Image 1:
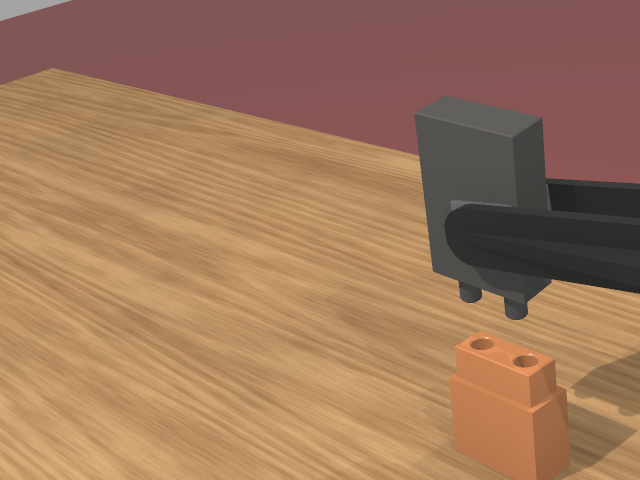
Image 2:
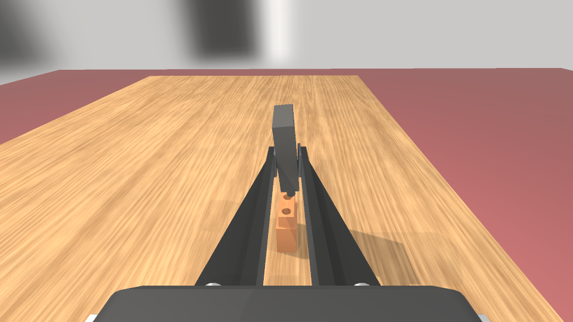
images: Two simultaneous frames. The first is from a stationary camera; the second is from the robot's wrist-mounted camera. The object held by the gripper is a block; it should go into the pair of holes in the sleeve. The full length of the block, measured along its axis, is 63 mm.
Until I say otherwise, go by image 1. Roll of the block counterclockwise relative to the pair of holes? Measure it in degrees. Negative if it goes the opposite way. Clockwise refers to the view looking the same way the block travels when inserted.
3
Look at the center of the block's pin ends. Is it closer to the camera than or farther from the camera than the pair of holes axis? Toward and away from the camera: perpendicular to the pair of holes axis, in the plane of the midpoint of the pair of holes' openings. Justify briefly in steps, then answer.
Image 1: leading end at (493, 306), pair of holes at (503, 351)
Image 2: leading end at (290, 187), pair of holes at (287, 203)
Let g be the gap along the axis, d the offset away from image 1's camera, and s the offset to the right in image 1
s ≈ -1.9 mm
In image 1 it looks 13.7 mm out along the axis: 0.86 g + 0.51 d = 13.7
In image 2 it looks 3.2 mm across the axis (right is positive): 0.78 d + 0.63 s = 3.2
Solving: g = 12.6 mm, d = 5.6 mm
Answer: farther
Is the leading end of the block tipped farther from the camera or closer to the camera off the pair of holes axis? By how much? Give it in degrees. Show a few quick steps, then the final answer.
If it were straight, the block would be seen about 61° from end-on
It's seen about 56° from end-on
Its upper end leans 61 - 56 = 5° closer to the camera, so its leading end points farther from the camera
Answer: 5° farther
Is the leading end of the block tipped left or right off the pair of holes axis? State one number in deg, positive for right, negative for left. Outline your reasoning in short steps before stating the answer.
Leading end at (493, 306)
50 mm back along its center line: (480, 157)
If it were straight, that would be at (481, 150)
The difference has a component of 1.1 px left
At about 3.6 px/mm, that's 1.1 / 3.6 = 0.3 mm
Its upper end leans asin(0.3 / 50) = 0° that way
Answer: 0
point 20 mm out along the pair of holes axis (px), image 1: (499, 292)
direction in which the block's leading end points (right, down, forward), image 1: [0.15, 0.86, 0.49]
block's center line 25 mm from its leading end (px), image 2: (288, 161)
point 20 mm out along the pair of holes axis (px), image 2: (286, 183)
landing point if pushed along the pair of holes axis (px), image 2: (291, 199)
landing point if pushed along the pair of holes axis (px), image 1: (496, 342)
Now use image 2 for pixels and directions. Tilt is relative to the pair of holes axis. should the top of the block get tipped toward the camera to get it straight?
no
